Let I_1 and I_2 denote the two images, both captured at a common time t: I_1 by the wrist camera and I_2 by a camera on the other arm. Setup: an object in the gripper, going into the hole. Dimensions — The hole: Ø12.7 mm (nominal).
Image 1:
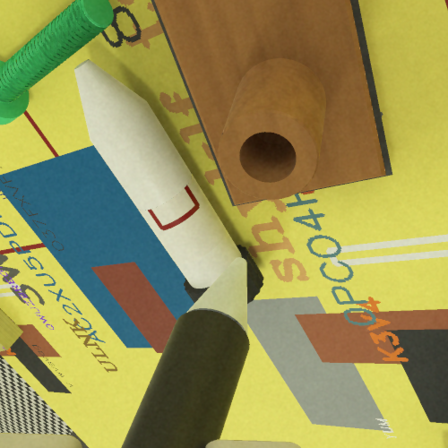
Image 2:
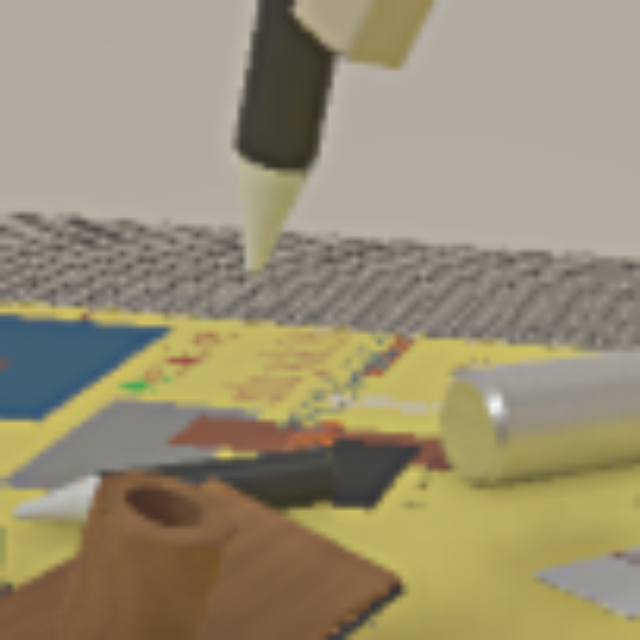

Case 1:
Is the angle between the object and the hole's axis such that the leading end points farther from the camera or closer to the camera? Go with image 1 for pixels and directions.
Closer

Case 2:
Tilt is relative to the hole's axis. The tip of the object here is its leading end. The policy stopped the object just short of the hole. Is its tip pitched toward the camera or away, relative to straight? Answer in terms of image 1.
Its tip is pitched toward the camera.
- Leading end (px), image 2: (253, 271)
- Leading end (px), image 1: (240, 262)
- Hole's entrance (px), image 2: (165, 506)
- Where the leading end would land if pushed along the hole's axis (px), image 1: (268, 144)
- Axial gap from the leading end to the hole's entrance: 40.4 mm
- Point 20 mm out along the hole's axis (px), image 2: (199, 394)

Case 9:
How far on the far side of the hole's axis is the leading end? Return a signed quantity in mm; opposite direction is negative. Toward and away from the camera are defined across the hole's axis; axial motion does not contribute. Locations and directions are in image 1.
-3.4

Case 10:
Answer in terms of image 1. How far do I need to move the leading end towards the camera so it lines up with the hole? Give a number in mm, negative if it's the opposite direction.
-3.4
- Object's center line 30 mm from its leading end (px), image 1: (189, 397)
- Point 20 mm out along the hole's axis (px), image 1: (255, 210)
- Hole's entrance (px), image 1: (267, 158)
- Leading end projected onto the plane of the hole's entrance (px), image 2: (182, 504)
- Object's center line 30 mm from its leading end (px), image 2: (290, 71)

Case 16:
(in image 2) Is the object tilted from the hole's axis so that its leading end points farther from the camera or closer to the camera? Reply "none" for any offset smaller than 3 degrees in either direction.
none

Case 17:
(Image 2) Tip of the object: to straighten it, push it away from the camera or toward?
Away
